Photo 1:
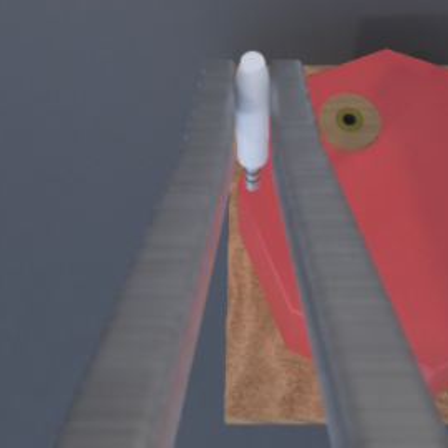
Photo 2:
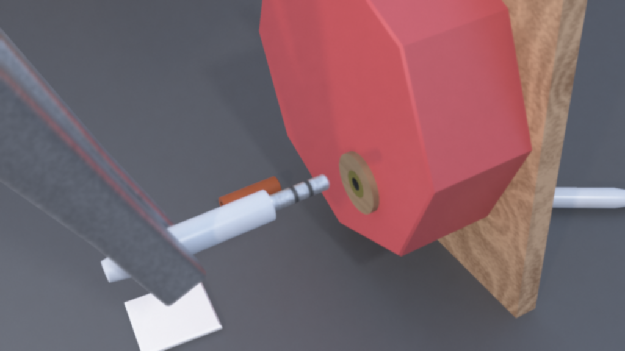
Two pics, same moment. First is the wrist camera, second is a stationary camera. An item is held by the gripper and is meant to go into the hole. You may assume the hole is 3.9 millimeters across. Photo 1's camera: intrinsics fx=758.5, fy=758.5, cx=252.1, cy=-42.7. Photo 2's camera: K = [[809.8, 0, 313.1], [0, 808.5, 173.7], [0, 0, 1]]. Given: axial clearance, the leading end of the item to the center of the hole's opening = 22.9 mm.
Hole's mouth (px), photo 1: [349, 119]
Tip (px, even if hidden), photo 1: [252, 184]
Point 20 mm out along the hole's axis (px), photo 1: [356, 79]
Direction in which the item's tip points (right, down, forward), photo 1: [0.00, 0.69, 0.73]
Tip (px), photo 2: [327, 180]
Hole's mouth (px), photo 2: [355, 184]
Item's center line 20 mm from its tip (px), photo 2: [242, 215]
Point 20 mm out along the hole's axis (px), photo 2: [290, 211]
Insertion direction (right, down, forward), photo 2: [0.87, -0.35, 0.34]
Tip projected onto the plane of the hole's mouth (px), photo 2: [415, 144]
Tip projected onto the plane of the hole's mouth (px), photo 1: [252, 226]

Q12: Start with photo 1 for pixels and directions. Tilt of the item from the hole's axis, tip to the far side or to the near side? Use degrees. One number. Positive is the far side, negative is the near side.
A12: 0

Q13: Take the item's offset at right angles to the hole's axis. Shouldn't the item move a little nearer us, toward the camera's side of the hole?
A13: No

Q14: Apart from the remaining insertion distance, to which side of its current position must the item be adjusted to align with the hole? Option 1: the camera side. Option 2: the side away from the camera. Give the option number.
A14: 2

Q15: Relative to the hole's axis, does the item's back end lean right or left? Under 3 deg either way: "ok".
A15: ok

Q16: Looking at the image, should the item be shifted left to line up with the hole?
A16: No

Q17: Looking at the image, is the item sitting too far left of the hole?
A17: Yes

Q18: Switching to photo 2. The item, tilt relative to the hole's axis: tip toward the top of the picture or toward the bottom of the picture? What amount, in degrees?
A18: 0 deg

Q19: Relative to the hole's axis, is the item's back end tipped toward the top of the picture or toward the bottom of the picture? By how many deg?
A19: 0 deg
